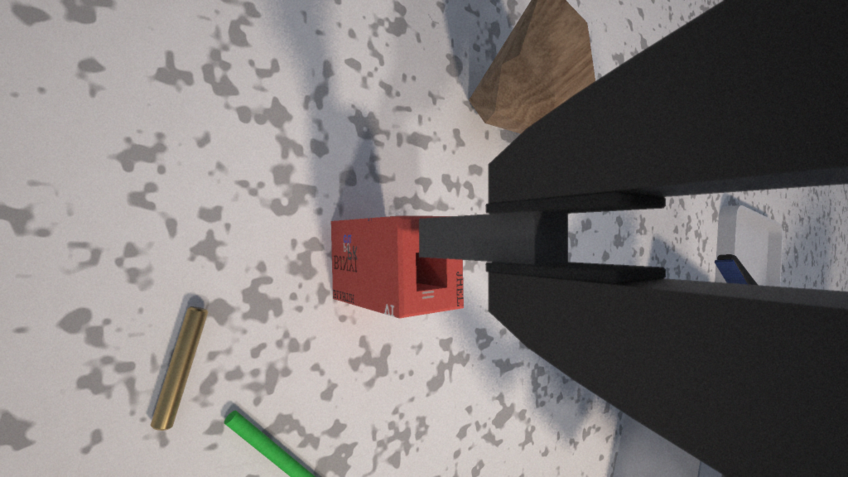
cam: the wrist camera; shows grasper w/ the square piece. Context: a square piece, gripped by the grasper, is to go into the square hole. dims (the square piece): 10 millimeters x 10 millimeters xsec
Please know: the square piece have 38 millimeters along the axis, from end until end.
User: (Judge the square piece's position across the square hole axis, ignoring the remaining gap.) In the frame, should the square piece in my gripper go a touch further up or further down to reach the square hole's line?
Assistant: down

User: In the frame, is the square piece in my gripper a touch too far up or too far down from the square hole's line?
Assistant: up

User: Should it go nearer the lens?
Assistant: No

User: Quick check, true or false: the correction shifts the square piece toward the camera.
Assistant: False

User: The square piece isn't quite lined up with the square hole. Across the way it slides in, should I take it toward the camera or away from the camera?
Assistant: away
